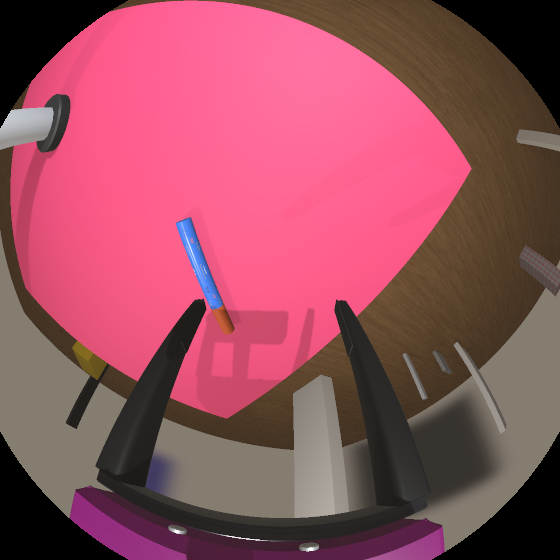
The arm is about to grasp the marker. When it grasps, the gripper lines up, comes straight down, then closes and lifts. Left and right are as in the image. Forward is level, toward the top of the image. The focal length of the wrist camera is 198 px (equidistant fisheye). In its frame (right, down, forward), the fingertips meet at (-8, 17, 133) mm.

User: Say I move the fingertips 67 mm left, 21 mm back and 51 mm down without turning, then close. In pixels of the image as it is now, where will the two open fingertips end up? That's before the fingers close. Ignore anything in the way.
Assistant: (168, 287) and (250, 288)

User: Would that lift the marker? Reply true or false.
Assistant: false
